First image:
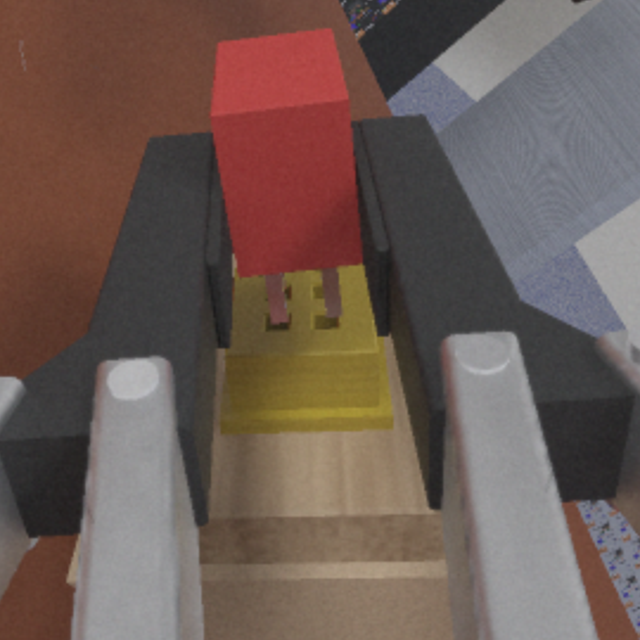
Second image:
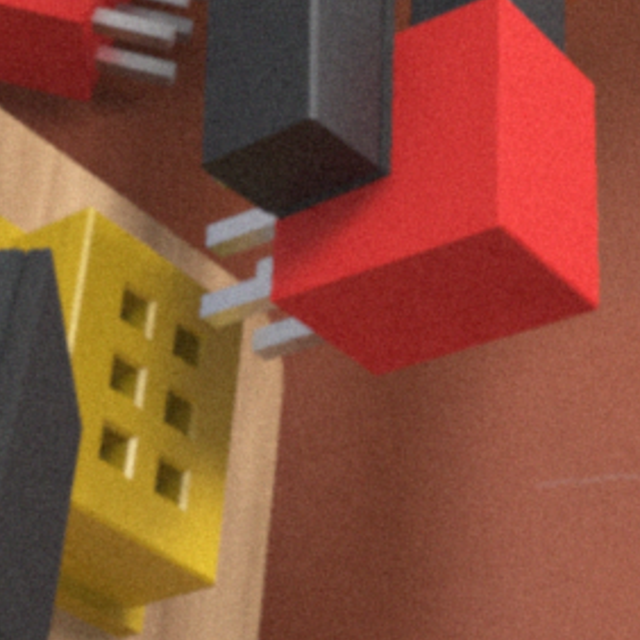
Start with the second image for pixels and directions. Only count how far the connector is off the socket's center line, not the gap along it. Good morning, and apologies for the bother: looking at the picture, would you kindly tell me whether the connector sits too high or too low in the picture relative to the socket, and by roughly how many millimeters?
Too high, by 10 mm

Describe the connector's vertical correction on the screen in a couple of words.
Move it down

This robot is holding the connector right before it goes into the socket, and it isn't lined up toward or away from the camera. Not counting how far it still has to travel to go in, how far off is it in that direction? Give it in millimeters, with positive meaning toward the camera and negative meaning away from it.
-7 mm

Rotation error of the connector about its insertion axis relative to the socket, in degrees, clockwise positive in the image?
-3

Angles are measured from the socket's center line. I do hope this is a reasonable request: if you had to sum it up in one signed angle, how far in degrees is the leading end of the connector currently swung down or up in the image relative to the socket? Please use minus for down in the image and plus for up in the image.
+2°

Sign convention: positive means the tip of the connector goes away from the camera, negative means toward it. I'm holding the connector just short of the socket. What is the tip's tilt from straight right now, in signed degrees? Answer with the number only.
-2

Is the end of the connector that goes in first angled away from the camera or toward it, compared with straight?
toward
